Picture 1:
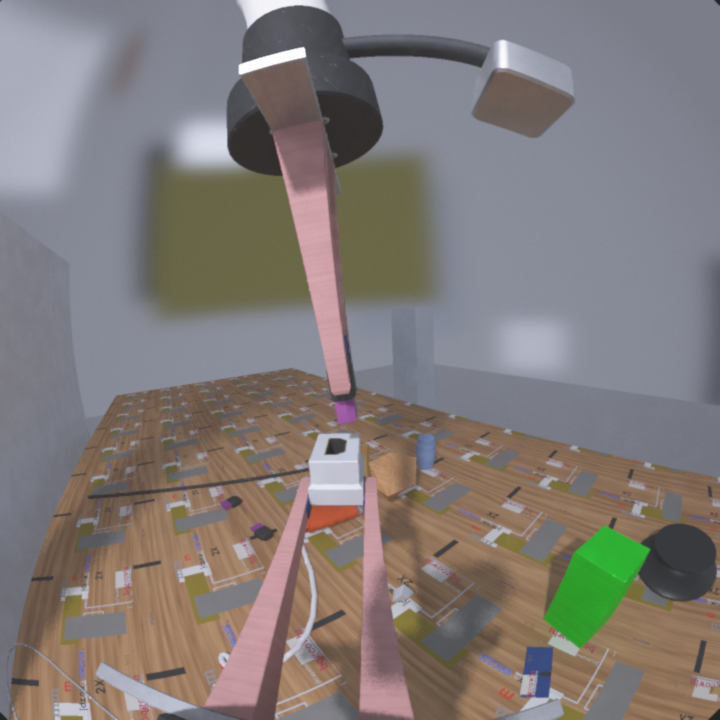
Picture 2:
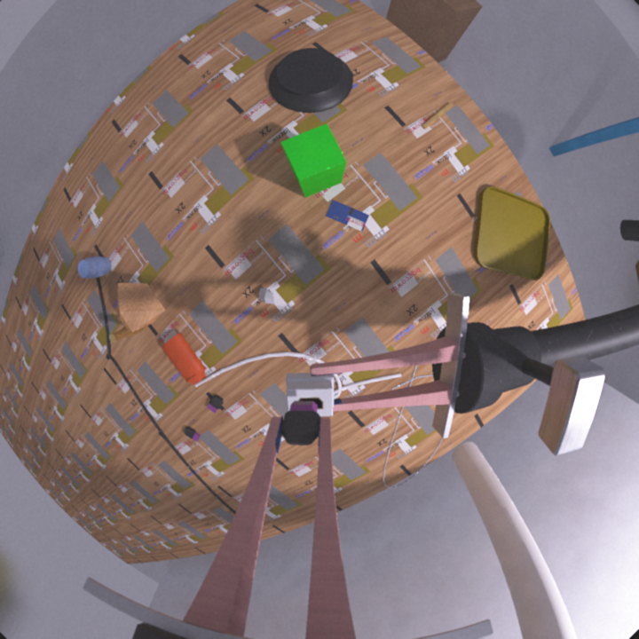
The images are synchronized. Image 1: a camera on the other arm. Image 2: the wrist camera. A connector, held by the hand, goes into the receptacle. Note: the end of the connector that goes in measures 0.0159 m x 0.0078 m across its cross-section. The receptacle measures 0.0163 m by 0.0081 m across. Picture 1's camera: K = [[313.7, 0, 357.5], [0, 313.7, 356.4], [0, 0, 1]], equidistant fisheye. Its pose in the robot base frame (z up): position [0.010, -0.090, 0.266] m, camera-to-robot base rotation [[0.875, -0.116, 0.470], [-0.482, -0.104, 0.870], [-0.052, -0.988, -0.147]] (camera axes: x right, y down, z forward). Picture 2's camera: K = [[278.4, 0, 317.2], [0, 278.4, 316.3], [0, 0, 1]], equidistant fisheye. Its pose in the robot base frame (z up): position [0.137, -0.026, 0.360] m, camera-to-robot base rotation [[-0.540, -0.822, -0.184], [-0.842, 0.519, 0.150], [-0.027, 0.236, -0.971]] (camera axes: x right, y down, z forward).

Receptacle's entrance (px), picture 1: (336, 446)
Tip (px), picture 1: (348, 417)
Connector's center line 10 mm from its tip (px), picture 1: (345, 396)
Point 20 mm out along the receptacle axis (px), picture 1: (333, 405)
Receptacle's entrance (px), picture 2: (309, 403)
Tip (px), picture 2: (303, 405)
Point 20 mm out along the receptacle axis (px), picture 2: (309, 420)
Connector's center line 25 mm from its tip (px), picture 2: (299, 434)
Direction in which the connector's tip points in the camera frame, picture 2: [0.04, -0.34, 0.94]
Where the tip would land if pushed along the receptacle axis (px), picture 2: (304, 395)
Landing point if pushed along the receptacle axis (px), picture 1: (350, 443)
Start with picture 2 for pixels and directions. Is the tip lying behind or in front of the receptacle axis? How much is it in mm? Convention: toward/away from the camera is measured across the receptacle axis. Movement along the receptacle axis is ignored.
In front, 6 mm
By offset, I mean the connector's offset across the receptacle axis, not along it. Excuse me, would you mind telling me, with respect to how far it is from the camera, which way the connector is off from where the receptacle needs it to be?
Too near the camera
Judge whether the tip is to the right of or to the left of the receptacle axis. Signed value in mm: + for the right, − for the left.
-4
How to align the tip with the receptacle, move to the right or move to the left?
Right
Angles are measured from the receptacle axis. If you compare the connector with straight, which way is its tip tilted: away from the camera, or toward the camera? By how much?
Toward the camera, 7 degrees
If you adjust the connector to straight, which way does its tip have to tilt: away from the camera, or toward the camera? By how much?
Away from the camera, 7 degrees
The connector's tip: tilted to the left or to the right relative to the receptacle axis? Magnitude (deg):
Right, 2 deg
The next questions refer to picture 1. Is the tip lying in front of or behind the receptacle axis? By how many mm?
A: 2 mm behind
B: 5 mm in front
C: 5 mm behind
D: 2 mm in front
A
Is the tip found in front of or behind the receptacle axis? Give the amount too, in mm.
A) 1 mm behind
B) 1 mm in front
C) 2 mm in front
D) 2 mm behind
D
